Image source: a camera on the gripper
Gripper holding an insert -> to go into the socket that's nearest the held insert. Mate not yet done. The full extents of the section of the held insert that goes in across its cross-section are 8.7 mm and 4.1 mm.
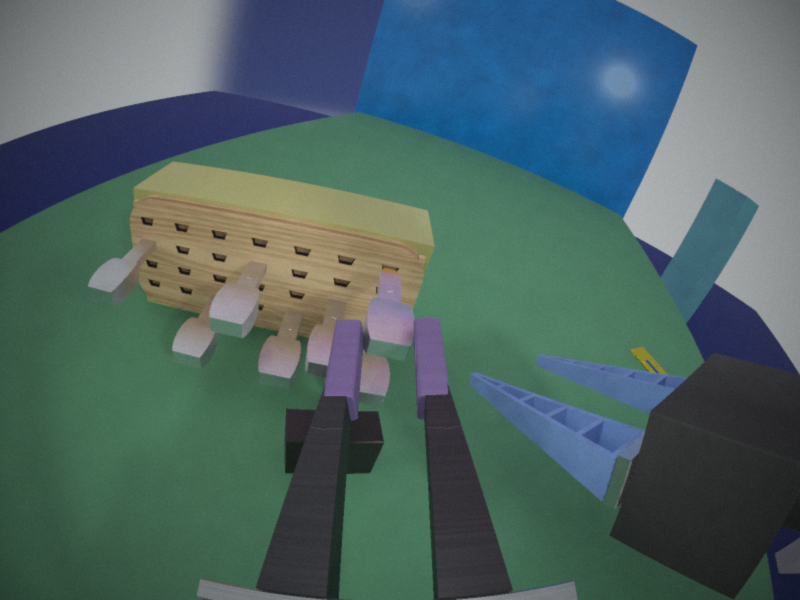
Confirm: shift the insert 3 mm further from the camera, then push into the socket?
Yes. It's already straight, so go ahead.
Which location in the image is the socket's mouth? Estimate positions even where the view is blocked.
(389, 270)
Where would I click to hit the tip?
(389, 270)
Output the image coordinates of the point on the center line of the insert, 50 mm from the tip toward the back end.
(388, 335)
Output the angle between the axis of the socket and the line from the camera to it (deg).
32°
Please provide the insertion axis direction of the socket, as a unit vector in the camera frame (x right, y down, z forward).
[-0.01, -0.60, 0.80]
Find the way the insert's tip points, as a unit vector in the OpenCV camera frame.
[-0.01, -0.60, 0.80]
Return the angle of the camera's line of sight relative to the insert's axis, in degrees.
32°
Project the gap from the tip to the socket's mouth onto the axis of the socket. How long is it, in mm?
6 mm
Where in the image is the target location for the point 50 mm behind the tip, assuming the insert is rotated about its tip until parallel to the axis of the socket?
(388, 335)
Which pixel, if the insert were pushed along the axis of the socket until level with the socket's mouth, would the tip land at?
(389, 264)
